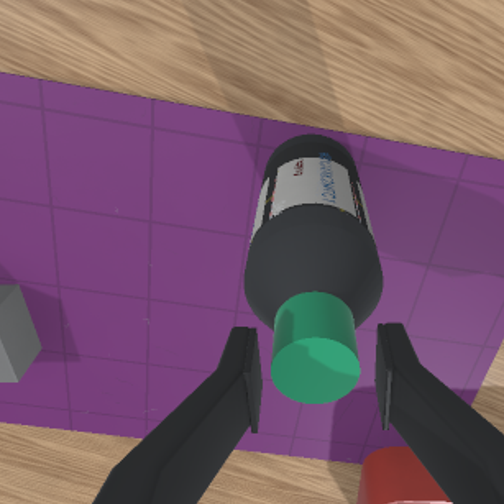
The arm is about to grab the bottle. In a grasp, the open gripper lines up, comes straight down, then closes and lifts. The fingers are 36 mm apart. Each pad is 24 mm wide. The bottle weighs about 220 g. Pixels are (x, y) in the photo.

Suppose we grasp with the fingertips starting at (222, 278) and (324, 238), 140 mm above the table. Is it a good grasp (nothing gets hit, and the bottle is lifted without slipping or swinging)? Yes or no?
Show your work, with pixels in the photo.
Way in: clear.
Between the pads: nothing. They close 7 mm to the side of it.
Answer: No
